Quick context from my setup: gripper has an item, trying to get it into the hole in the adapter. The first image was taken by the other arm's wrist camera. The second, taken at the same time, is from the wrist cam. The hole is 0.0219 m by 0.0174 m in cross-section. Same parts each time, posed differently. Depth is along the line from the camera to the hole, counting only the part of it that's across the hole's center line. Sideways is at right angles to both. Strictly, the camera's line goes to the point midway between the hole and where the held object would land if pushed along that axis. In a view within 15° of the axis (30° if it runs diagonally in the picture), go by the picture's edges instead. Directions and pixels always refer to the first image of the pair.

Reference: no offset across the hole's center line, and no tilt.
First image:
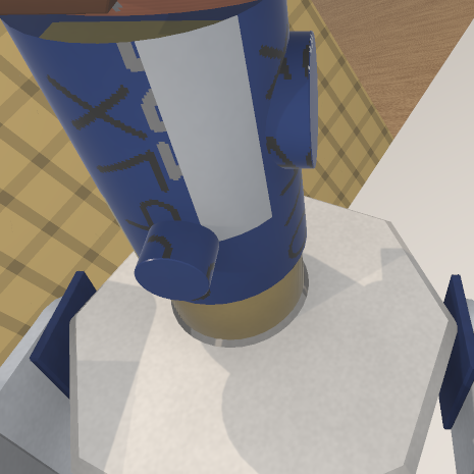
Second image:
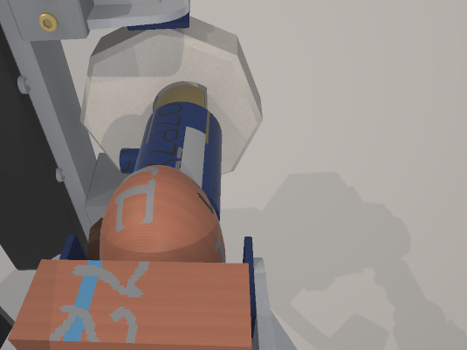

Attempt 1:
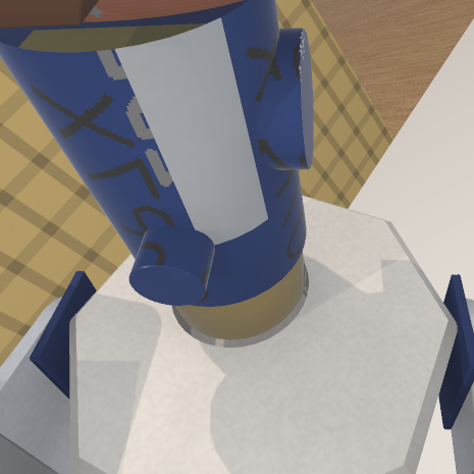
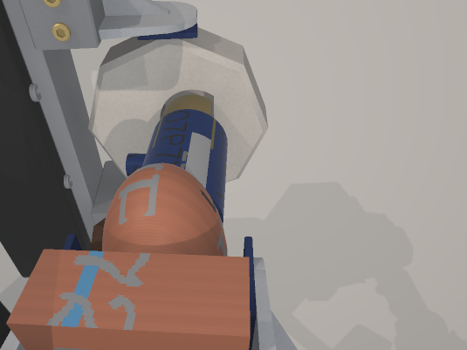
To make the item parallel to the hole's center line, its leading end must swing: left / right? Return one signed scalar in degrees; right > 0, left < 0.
-2

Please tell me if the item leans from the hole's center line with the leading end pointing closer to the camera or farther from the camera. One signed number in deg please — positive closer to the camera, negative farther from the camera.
-1
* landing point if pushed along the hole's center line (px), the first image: (242, 284)

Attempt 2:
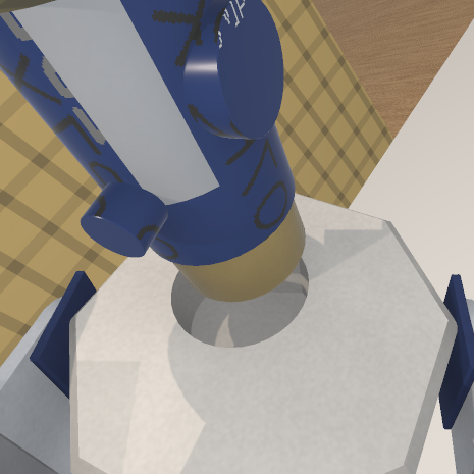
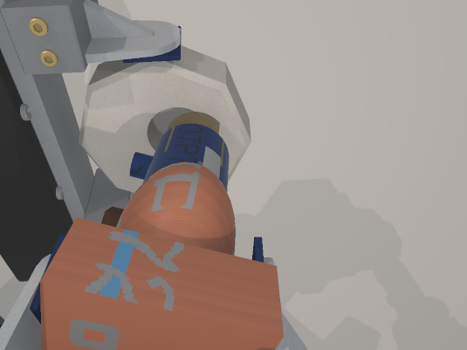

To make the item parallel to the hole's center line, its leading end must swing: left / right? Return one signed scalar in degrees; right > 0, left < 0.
-10
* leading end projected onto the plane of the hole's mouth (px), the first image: (247, 256)
